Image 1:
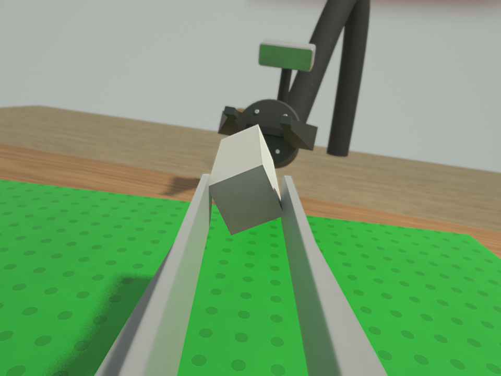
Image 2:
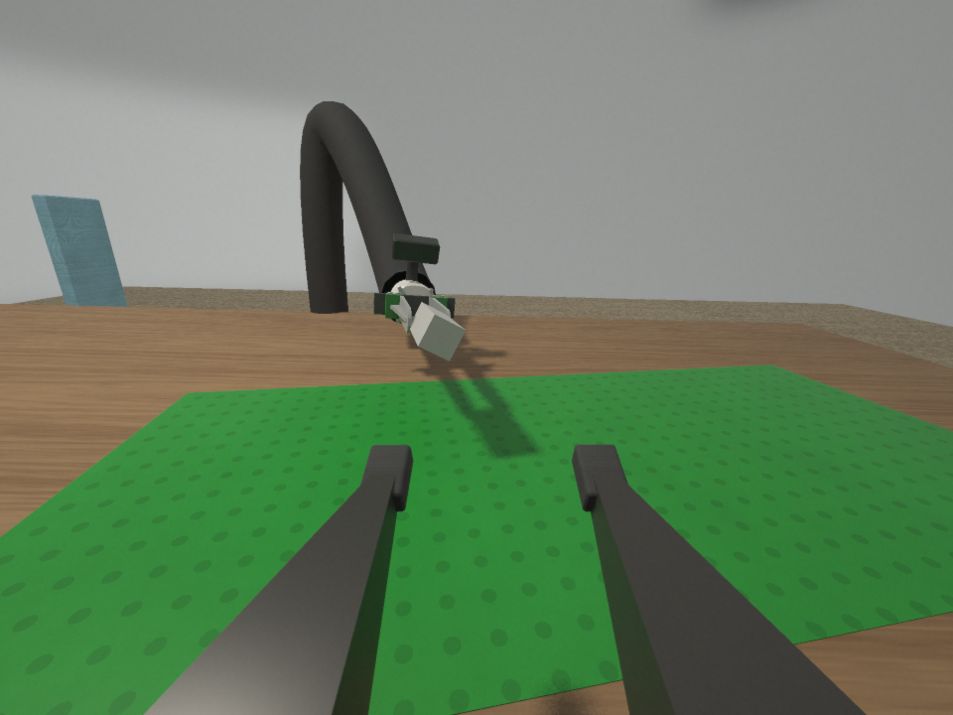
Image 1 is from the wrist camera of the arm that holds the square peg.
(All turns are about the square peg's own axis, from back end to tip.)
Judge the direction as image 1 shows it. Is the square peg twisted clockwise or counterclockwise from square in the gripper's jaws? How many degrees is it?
counterclockwise, 24°
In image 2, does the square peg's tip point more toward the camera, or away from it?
toward
